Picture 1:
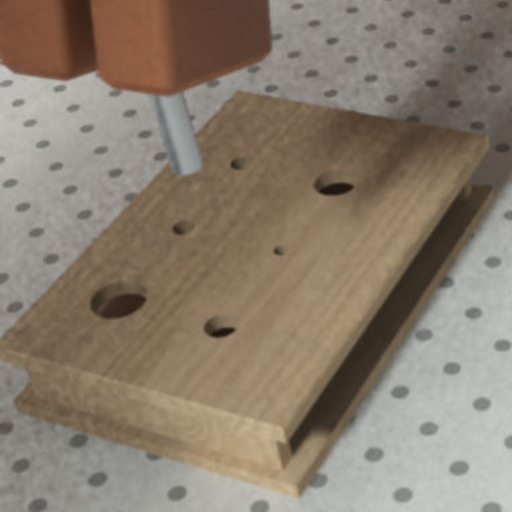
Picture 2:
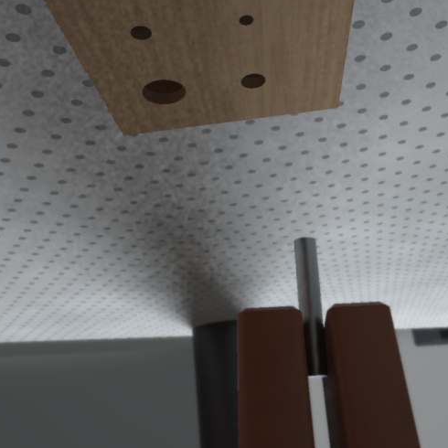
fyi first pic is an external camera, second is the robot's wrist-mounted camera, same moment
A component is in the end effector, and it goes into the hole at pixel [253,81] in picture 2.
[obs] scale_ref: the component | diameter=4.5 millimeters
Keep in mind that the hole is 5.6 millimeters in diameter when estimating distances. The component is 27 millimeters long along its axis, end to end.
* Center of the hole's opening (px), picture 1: (221, 325)
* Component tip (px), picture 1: (187, 166)
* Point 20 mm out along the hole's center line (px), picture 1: (195, 229)
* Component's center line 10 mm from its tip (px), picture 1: (168, 103)
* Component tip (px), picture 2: (304, 240)
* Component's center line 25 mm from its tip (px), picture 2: (315, 366)
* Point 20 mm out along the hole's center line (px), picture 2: (264, 160)
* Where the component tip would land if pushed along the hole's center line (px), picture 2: (280, 91)
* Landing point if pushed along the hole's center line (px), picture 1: (236, 356)
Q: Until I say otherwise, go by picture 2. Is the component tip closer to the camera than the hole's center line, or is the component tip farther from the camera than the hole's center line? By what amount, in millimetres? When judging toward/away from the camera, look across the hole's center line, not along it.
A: Farther, 5.7 mm
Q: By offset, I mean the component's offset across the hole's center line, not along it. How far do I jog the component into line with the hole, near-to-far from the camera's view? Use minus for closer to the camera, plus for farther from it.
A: -5.7 mm
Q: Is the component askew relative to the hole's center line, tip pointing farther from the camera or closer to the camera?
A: Farther
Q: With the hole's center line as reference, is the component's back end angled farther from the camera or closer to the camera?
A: Closer
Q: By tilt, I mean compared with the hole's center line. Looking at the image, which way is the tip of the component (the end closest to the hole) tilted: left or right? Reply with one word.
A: right
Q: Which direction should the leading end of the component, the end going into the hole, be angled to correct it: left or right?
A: left
